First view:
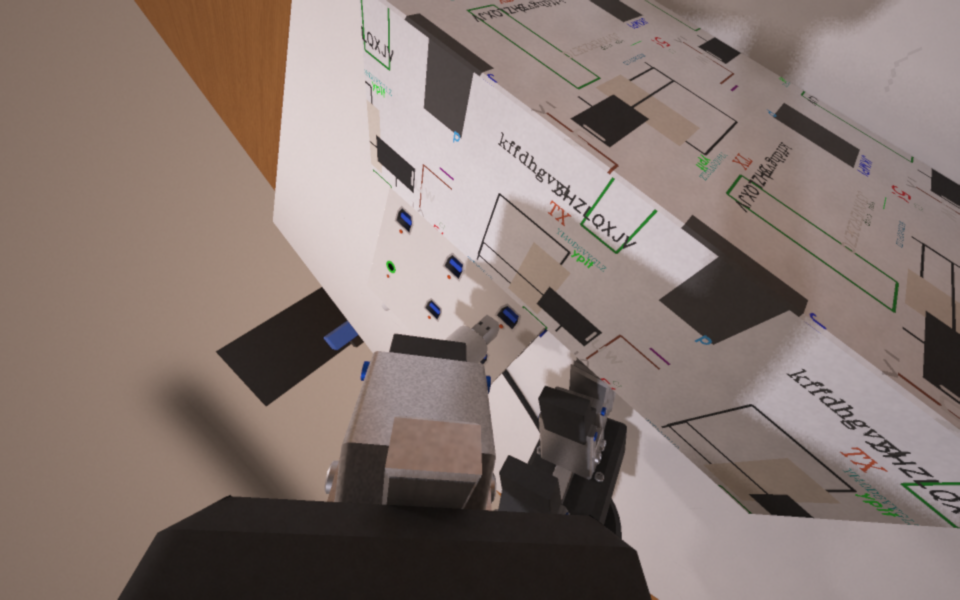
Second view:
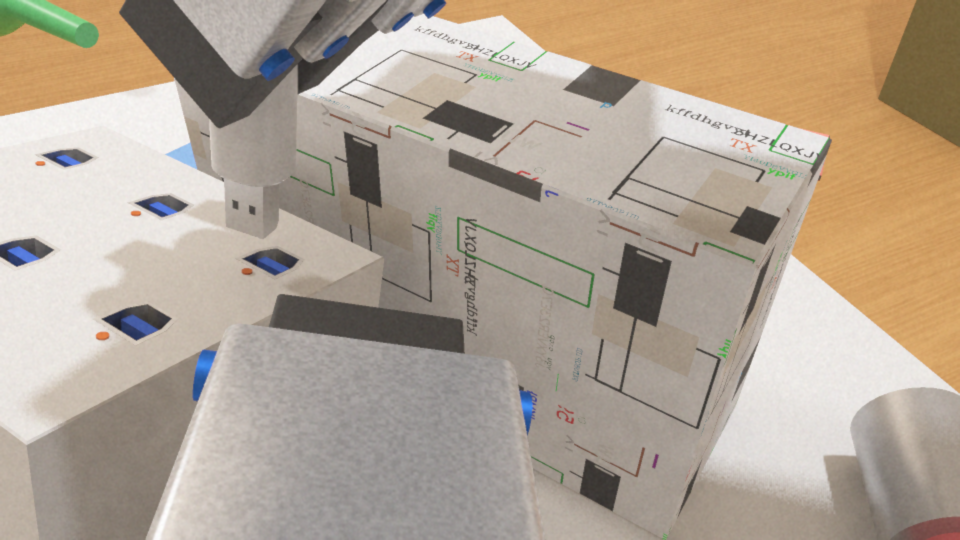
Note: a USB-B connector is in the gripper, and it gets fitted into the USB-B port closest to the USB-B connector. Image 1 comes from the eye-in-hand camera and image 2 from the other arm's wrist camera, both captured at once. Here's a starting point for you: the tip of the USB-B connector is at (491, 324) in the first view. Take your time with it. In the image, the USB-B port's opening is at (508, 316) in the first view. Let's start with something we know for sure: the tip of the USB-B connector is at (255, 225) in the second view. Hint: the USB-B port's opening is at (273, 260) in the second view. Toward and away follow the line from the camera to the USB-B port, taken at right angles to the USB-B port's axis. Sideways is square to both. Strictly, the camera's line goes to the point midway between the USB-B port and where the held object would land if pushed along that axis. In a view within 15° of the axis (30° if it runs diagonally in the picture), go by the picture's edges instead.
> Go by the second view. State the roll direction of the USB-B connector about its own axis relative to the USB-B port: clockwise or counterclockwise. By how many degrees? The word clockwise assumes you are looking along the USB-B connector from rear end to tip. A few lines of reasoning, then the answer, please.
Across its tip, its midline runs from (237, 219) to (274, 231)
Matched to the USB-B port, that would run from (240, 217) to (271, 233)
So it's rolled about 13° counterclockwise
=> 13° counterclockwise

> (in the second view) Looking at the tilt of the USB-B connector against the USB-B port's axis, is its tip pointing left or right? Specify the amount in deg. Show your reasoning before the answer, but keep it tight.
Tip at (255, 225)
20 mm back along its center line: (253, 128)
If it were straight, that would be at (259, 124)
The difference has a component of 5.1 px left
At about 5.9 px/mm, that's 5.1 / 5.9 = 0.9 mm
Its rear end leans asin(0.9 / 20) = 3° that way, so its tip points right
=> 3° right

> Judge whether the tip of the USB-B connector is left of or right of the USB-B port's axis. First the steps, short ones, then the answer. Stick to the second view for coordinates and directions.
Tip at (255, 225), USB-B port at (273, 260)
Gap along the axis ≈ 7.4 mm
Pushed straight in, it lands at (254, 259)
Its miss has a component of 18.9 px left
Scale that way ≈ 5.34 px/mm
Offset = 18.9 / 5.34 = 3.5 mm
=> left

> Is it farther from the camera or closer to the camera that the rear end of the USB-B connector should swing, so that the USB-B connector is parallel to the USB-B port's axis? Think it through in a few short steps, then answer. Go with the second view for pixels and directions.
If it were straight, the USB-B connector would be seen about 63° from end-on
It's seen about 58° from end-on
Its rear end leans 63 - 58 = 5° closer to the camera, so its tip points farther from the camera
=> farther
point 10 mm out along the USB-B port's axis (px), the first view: (494, 328)
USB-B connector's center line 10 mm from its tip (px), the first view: (475, 338)
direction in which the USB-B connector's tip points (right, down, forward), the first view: [0.60, -0.50, 0.63]
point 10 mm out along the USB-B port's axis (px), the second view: (275, 214)
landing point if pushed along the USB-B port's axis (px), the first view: (501, 315)

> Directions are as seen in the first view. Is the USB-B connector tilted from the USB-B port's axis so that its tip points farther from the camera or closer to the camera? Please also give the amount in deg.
5° closer
